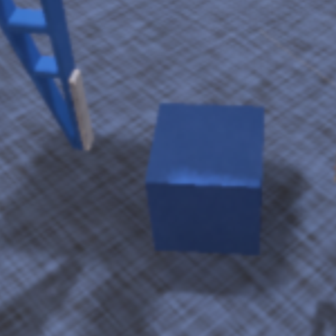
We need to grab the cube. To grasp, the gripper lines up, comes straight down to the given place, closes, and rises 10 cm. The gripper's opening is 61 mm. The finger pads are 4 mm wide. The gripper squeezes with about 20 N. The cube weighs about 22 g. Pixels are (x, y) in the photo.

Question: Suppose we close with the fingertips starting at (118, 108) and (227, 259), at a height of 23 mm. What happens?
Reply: It slips out as the fingers close.
